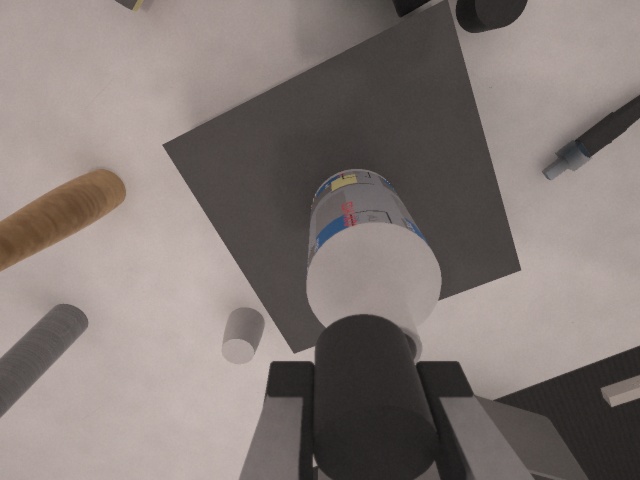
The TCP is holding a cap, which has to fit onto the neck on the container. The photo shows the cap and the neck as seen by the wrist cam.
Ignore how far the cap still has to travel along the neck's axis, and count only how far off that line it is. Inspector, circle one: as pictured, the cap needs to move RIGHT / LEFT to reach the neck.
Right
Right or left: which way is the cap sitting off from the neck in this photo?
left
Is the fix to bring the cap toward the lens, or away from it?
Away from the lens, 3.8 mm.
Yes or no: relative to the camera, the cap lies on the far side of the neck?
No
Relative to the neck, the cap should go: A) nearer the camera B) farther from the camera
B
